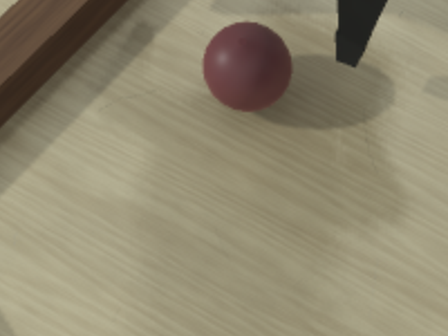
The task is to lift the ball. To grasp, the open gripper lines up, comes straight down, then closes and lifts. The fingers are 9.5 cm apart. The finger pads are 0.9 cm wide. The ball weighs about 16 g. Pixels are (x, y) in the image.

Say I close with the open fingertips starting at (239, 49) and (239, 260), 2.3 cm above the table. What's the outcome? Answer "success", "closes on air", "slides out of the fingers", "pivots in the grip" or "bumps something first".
bumps something first
